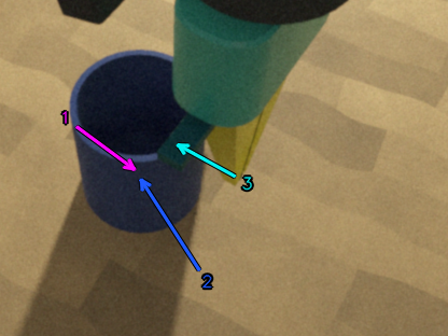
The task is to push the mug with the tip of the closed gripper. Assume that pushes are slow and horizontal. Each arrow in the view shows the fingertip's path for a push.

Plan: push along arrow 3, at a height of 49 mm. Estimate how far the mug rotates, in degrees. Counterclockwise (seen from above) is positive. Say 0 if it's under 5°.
0
